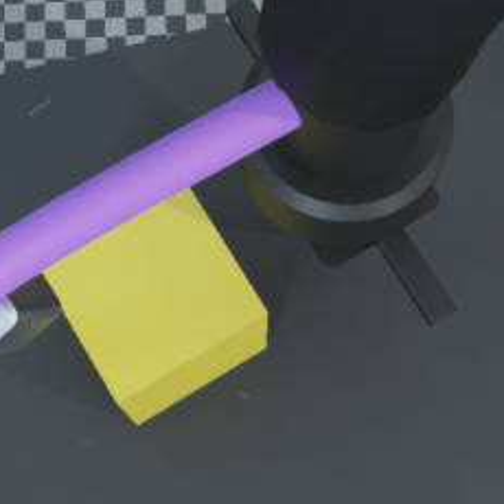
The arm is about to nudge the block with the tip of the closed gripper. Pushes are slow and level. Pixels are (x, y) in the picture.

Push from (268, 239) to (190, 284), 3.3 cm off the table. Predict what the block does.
It slides along with almost no turn.
